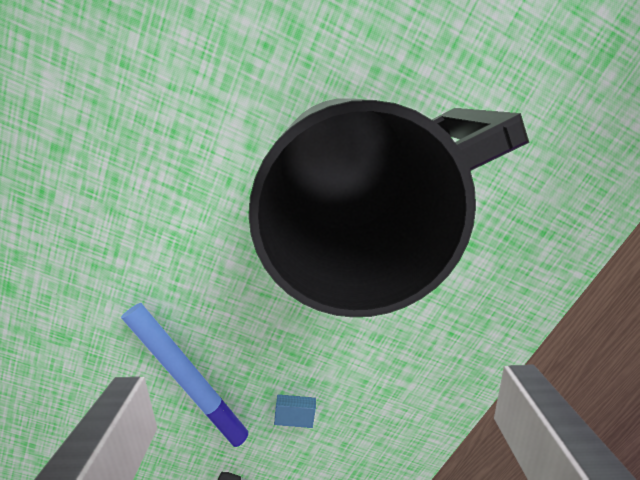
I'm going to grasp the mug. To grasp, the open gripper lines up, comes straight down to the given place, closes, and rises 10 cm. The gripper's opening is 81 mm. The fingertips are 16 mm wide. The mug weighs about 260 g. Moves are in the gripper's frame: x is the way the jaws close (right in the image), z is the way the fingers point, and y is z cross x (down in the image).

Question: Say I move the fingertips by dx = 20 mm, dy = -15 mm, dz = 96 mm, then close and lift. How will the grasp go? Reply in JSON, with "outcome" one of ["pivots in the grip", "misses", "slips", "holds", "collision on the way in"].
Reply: {"outcome": "collision on the way in"}

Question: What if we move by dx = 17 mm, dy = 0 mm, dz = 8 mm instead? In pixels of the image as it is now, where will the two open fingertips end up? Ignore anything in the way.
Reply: [232, 377] and [552, 367]

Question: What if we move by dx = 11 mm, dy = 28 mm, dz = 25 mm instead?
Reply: [234, 408] and [483, 400]
